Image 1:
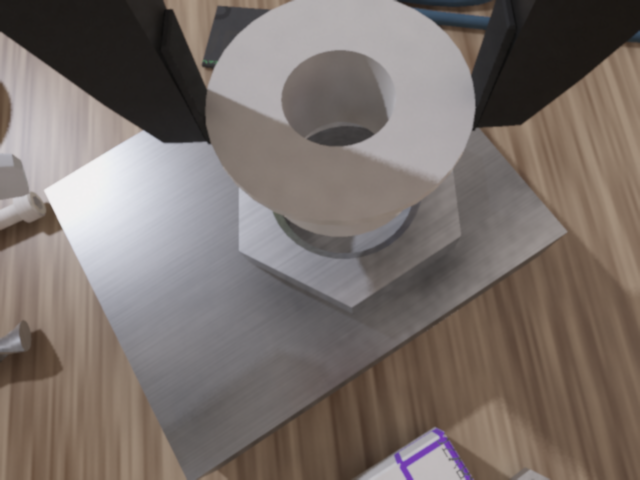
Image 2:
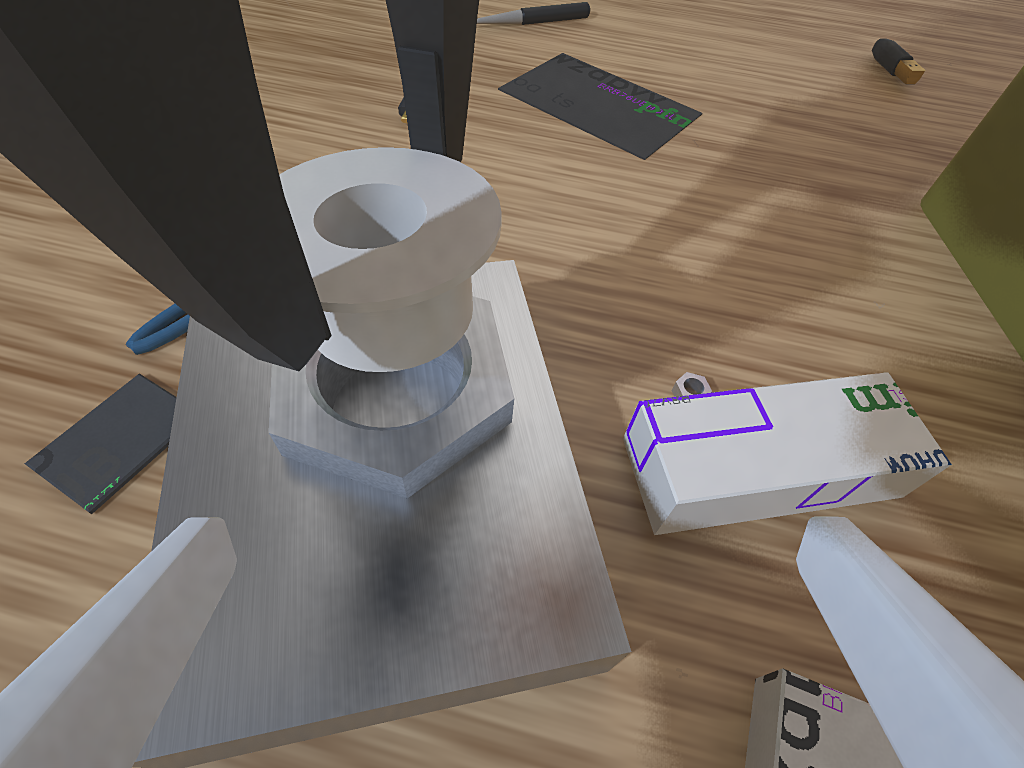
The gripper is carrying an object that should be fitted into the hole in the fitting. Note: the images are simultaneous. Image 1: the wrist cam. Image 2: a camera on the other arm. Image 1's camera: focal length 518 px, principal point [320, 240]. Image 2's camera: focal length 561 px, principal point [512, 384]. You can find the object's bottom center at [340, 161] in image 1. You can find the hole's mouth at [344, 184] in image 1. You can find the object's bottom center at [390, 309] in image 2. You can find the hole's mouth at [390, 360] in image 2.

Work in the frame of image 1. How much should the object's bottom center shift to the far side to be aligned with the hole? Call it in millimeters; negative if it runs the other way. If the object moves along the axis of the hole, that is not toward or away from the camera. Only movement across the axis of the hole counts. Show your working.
Image 1: bottom at [340, 161], hole at [344, 184]
Image 2: bottom at [390, 309], hole at [390, 360]
Let g be the gap along the axis, d the offset away from image 1's camera, and s the offset to the right in image 1
s ≈ -0.1 mm
In image 1 it looks 4.9 mm out along the axis: 0.39 g + 0.92 d = 4.9
In image 2 it looks 10.6 mm out along the axis: 0.63 g + 0.39 d + 0.68 s = 10.6
Solving: g = 18.5 mm, d = -2.5 mm
Answer: 2.5

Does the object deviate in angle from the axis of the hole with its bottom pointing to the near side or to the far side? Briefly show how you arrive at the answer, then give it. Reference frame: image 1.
If it were straight, the object would be seen about 25° from end-on
It's seen about 29° from end-on
Its top leans 29 - 25 = 4° to the far side, so its bottom points to the near side
Answer: Near side

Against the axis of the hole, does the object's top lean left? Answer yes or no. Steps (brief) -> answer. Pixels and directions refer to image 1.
Bottom at [340, 161]
20 mm back along its center line: [338, 107]
If it were straight, that would be at [334, 113]
The difference has a component of 5.4 px right
At about 5.55 px/mm, that's 5.4 / 5.55 = 1.0 mm
Its top leans asin(1.0 / 20) = 3° that way, so its bottom points left
Answer: No
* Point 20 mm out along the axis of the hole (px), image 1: [339, 148]
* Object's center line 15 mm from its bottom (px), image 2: [378, 251]
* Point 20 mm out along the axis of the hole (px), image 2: [378, 301]
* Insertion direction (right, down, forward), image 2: [-0.06, 0.58, 0.81]
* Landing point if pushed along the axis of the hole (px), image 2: [400, 363]
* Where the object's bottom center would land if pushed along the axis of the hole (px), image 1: [345, 193]
